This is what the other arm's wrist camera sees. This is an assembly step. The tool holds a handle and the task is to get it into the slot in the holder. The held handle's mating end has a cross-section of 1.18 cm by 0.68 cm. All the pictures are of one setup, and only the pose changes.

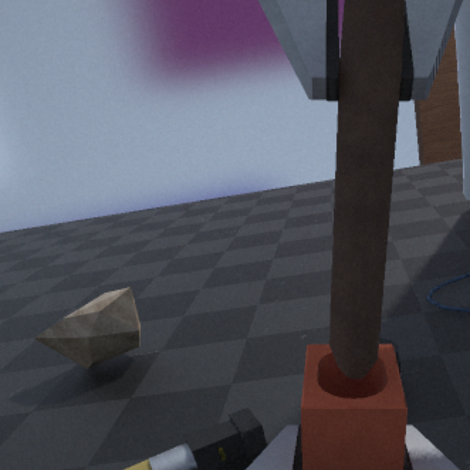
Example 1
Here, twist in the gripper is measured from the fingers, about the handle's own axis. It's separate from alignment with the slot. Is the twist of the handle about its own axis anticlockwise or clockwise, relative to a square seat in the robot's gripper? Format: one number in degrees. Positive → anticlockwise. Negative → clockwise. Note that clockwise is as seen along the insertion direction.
24
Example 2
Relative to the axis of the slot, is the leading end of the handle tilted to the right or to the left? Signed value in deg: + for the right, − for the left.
-2
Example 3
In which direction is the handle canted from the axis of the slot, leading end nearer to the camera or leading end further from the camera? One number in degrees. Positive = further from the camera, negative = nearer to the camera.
0
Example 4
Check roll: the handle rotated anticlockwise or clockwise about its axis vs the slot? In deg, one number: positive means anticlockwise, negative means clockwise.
24
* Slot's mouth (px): [351, 372]

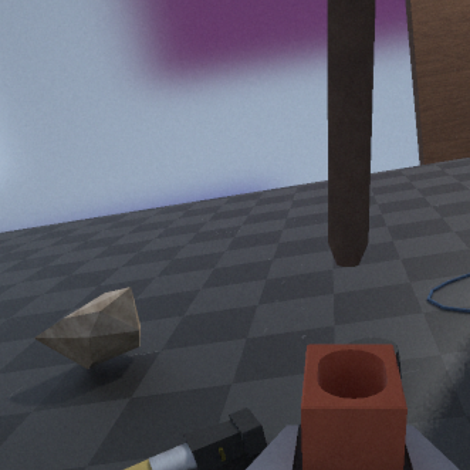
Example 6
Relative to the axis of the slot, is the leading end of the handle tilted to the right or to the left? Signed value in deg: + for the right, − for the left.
0
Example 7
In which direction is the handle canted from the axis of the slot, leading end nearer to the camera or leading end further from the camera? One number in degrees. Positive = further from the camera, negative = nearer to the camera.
0
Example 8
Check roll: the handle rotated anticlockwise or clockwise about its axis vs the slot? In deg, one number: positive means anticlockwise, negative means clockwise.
0
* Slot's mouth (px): [351, 372]

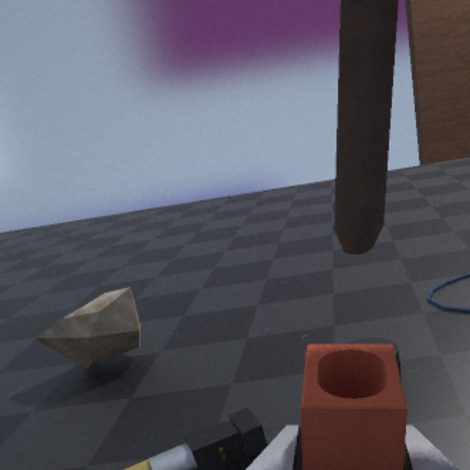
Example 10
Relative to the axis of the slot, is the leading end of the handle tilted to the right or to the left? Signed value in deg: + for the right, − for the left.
-2
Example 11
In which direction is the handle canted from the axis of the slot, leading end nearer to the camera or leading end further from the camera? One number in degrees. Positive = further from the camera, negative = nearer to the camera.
-1
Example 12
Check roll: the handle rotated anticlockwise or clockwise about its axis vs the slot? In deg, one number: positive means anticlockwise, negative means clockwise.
-25
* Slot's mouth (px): [351, 372]

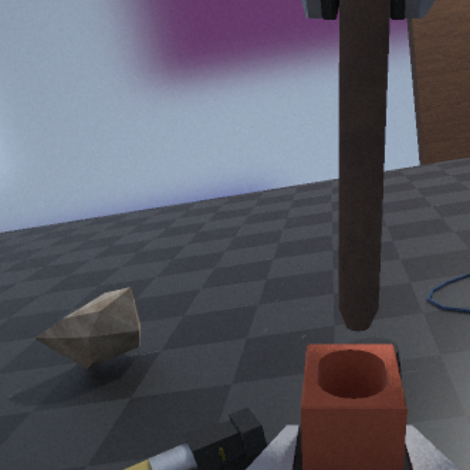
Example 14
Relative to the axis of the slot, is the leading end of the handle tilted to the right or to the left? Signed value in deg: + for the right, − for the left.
0
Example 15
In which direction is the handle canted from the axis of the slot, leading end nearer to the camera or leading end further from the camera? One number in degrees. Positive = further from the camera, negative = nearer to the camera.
0
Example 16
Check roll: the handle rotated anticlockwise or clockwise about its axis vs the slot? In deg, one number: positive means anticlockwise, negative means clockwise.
0
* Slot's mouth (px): [351, 372]

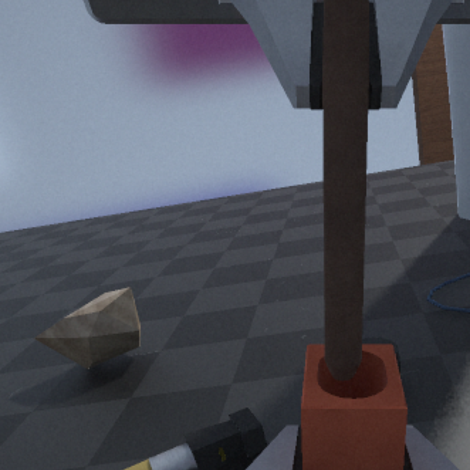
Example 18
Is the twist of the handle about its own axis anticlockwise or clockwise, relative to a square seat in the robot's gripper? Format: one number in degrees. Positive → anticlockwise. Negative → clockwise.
0
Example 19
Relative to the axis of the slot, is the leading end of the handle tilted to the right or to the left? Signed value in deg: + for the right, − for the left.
0
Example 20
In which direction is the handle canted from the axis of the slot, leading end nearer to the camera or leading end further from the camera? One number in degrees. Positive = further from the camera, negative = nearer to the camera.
0
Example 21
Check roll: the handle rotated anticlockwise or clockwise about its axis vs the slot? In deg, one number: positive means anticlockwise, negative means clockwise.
0
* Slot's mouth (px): [351, 372]

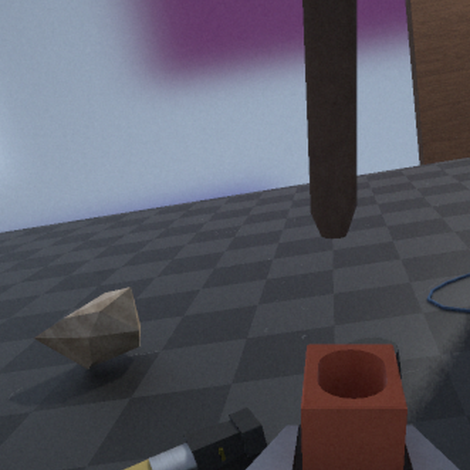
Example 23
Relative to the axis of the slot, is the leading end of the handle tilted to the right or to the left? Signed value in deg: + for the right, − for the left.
1
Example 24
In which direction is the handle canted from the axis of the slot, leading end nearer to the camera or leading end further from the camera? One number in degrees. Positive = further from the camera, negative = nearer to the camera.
0
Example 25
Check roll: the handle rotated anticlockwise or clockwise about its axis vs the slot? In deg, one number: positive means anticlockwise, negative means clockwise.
-7
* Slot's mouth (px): [351, 372]
